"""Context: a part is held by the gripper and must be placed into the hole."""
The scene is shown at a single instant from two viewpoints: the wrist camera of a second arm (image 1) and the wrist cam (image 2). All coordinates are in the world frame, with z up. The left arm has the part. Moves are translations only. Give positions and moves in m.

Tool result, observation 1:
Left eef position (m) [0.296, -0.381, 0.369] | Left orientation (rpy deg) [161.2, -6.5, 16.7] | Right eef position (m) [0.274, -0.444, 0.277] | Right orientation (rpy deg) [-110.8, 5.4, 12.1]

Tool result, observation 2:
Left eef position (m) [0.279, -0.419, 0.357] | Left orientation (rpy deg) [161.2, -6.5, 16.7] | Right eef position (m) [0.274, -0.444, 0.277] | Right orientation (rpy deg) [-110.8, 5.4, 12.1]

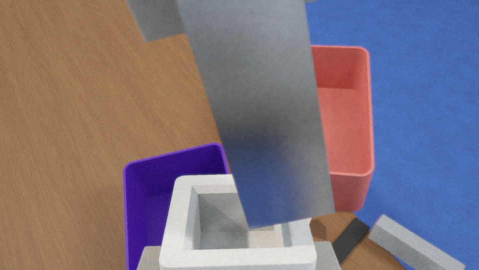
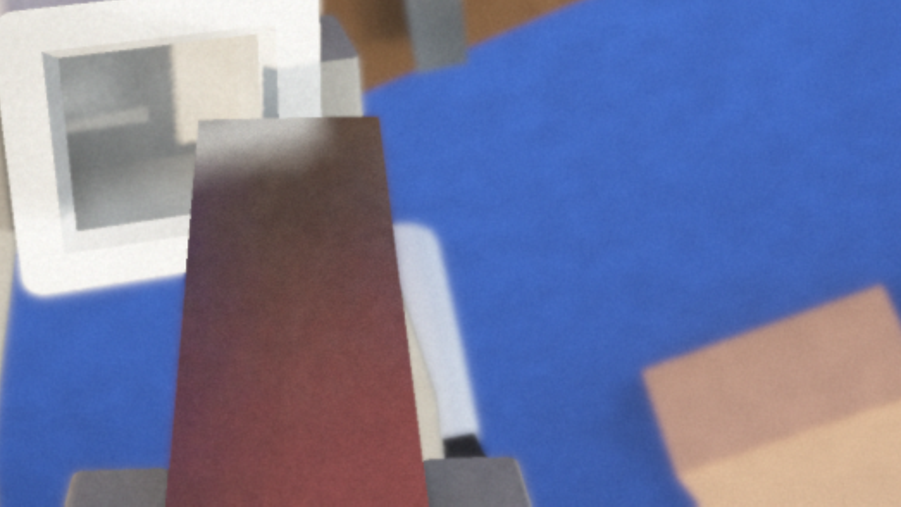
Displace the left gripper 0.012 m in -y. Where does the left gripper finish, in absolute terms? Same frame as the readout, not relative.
[0.279, -0.431, 0.357]
